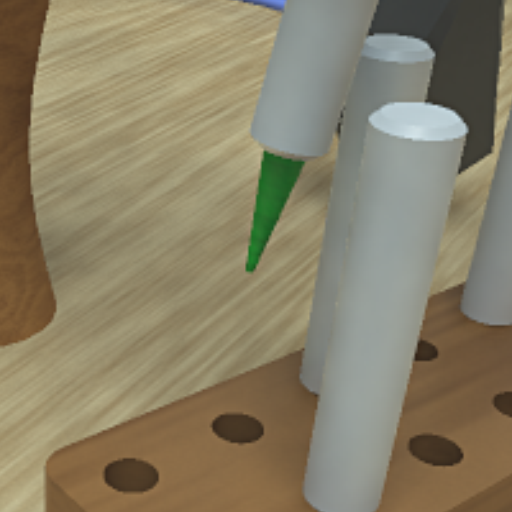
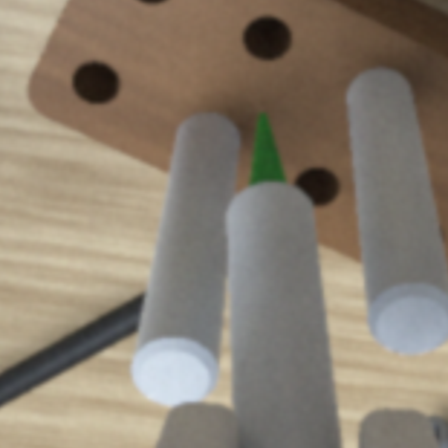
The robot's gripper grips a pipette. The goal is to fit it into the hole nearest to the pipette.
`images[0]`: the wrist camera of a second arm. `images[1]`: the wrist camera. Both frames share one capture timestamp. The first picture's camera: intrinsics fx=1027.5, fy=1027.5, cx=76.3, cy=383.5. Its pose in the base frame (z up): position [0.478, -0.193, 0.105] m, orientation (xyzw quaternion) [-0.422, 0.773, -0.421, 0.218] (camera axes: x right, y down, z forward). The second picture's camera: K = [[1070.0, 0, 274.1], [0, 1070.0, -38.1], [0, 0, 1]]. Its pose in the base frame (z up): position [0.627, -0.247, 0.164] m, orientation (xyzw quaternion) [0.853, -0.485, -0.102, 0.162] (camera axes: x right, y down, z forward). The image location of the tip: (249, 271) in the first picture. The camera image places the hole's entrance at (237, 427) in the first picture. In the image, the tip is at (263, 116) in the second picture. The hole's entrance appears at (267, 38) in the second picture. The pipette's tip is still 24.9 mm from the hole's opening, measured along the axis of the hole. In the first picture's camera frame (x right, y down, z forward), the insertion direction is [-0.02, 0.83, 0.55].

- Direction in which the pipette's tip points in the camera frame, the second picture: [-0.06, -0.50, 0.86]
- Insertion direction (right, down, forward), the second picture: [0.02, -0.38, 0.93]
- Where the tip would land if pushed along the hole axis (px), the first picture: (230, 425)
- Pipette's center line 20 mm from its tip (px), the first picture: (294, 124)
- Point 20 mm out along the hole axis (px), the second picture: (263, 104)
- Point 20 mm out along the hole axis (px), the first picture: (253, 306)

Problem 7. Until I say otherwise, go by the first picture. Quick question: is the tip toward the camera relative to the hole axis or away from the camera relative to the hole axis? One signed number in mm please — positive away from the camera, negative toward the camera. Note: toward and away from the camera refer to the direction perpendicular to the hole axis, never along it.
0

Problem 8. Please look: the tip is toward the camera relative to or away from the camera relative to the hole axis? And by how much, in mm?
0 mm
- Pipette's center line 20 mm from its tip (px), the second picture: (271, 227)
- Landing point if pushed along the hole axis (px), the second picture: (267, 31)
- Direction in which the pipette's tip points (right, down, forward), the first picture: [-0.18, 0.82, 0.54]

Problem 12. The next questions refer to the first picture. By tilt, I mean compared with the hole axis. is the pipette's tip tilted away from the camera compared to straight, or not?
no

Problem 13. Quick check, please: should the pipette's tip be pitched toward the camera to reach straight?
No

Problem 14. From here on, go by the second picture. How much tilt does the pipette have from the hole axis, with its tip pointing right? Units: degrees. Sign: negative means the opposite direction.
-4.6

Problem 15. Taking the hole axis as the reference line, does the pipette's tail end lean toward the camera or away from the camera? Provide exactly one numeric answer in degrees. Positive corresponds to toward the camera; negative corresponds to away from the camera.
-7.9
